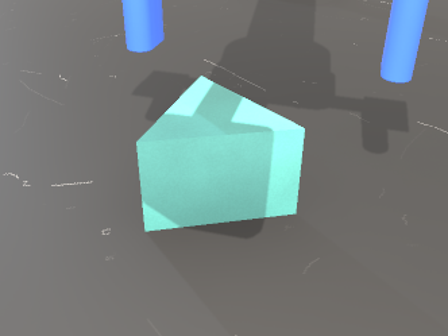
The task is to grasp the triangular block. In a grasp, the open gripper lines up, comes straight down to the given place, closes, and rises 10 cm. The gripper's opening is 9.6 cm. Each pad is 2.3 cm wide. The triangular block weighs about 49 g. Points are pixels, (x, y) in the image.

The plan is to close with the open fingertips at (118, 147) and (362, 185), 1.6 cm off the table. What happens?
It's held firmly, and lifts cleanly.
